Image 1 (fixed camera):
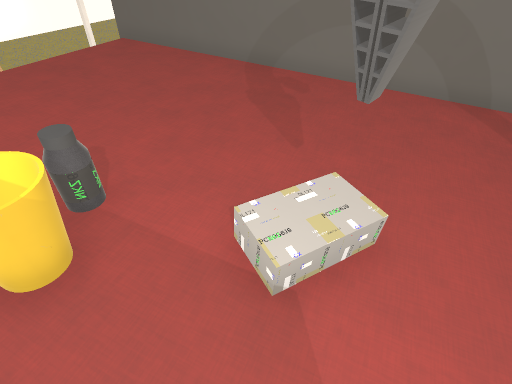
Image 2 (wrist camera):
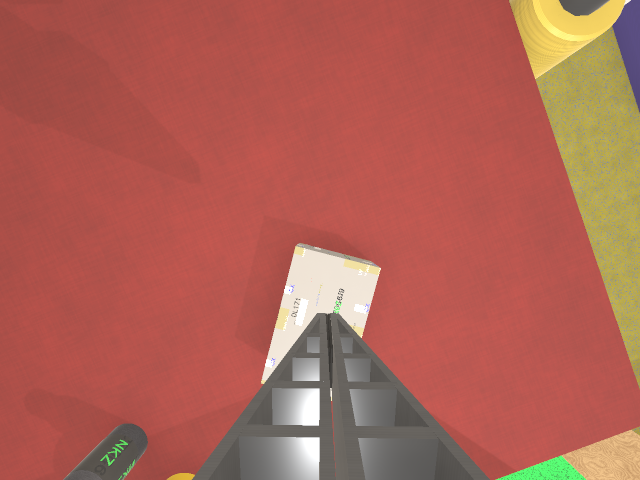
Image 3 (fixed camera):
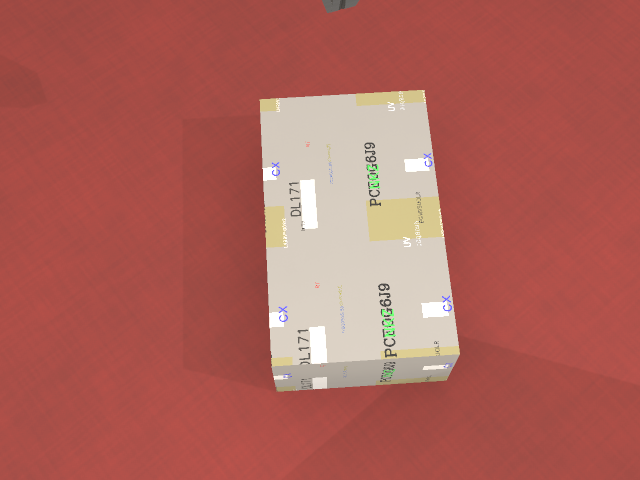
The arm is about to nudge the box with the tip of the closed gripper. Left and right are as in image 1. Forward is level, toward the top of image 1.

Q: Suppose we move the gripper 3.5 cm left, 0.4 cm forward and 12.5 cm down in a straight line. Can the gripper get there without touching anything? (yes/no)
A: no
